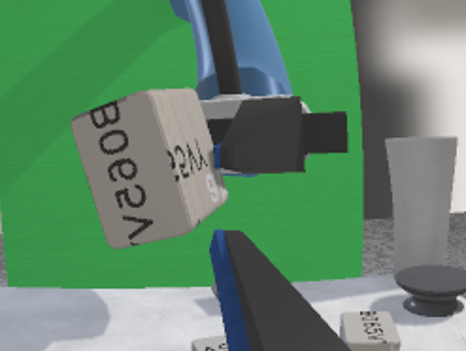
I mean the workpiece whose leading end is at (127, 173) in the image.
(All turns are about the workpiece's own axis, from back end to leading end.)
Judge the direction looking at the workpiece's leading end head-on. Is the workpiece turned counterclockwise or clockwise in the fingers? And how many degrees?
counterclockwise, 13.6 degrees
